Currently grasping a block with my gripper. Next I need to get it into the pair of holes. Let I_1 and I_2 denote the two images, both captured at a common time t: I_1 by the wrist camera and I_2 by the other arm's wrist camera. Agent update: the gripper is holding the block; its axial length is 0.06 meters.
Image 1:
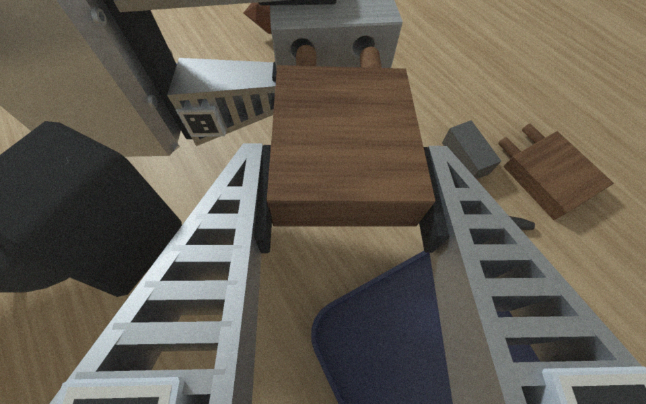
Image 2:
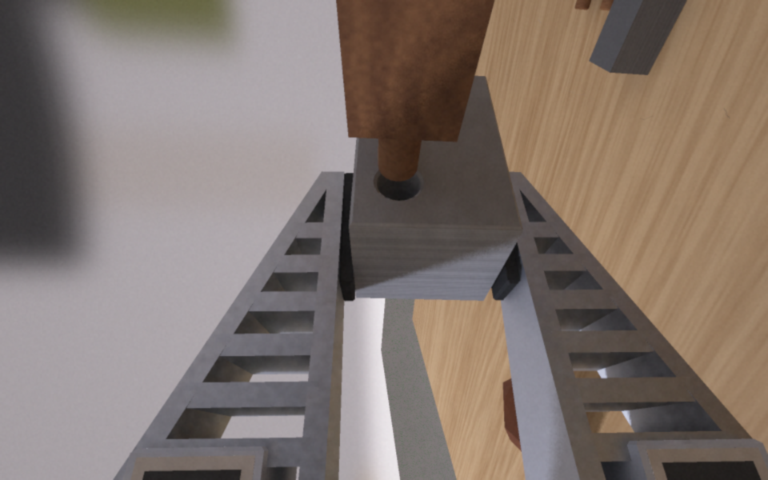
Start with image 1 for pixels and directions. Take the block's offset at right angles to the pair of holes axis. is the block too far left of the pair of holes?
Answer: no
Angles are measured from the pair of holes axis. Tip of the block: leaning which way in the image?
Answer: Right
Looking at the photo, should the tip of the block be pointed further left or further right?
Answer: It should be pointed further left.
